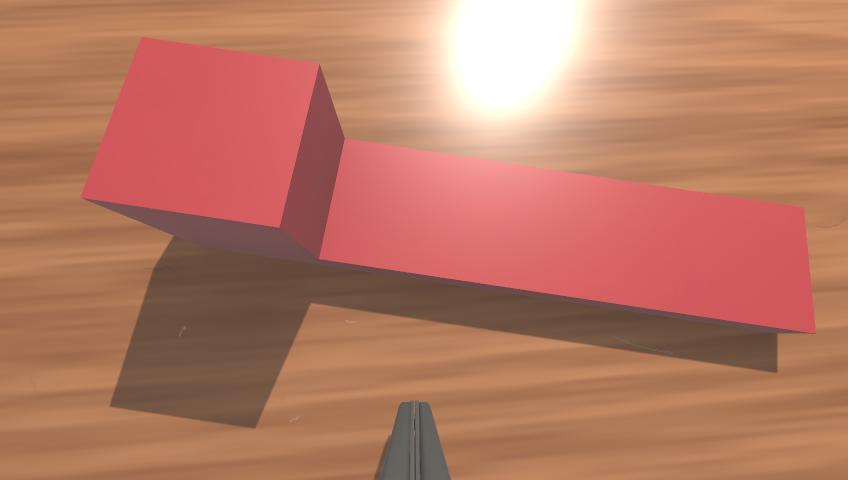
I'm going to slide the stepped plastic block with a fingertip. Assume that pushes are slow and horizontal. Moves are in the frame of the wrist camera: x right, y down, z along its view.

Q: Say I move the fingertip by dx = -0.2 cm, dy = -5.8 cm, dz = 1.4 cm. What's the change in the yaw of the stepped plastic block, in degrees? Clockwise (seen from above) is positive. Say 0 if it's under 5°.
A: 0
